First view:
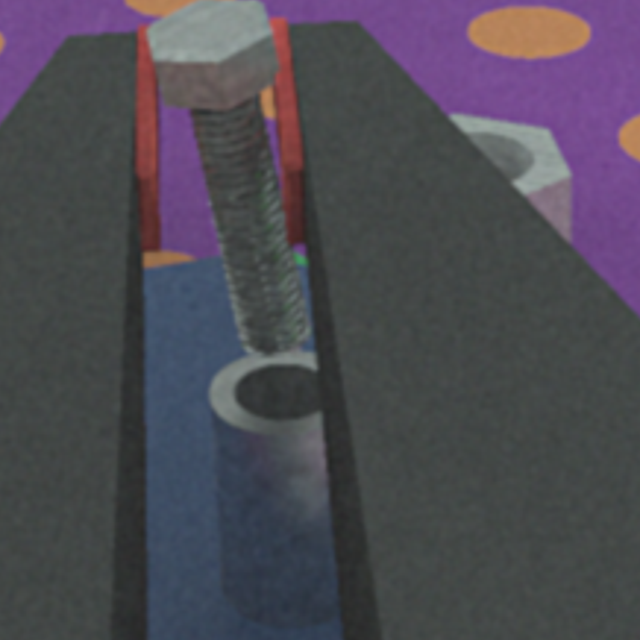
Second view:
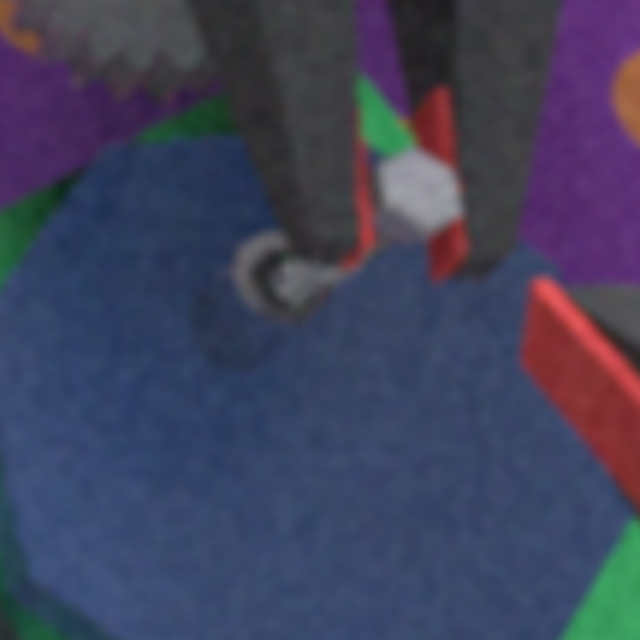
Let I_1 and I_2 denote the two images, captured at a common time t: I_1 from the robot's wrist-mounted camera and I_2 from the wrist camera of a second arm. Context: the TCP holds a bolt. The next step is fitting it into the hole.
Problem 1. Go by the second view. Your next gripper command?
Tilt the bolt's back end 9° left, pivoting on its leading end. Shift the bolt 1.6 mm toward the top of the picture. Then push it straight in.
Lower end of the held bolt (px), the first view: (276, 337)
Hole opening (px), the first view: (283, 391)
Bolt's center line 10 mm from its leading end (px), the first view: (242, 182)
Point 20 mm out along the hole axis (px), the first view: (268, 59)
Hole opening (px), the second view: (282, 277)
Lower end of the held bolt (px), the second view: (295, 284)
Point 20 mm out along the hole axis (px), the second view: (373, 181)
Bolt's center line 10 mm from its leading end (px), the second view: (357, 237)
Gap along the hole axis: 2.4 mm
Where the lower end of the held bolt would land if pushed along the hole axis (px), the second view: (285, 295)
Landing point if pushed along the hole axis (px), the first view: (278, 375)
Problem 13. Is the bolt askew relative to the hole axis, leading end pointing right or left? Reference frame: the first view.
Right
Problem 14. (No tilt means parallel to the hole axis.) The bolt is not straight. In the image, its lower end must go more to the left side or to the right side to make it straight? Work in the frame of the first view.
left
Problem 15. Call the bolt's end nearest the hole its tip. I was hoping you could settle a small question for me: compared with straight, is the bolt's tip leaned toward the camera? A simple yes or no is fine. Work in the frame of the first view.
No
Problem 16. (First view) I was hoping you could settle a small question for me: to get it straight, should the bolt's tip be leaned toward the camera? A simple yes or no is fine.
Yes
